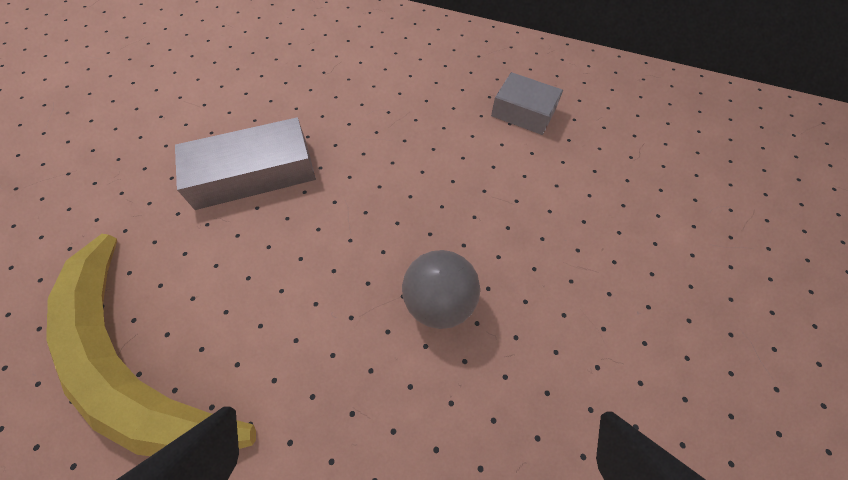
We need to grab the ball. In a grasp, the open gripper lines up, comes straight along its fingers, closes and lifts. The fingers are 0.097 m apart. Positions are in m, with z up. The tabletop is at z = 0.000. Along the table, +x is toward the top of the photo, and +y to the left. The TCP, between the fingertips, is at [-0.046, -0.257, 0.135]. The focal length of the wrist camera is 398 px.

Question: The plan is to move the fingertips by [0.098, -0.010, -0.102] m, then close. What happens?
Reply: It's held firmly, and lifts cleanly.

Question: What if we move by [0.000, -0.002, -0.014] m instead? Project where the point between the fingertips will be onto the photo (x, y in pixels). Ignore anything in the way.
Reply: [426, 438]
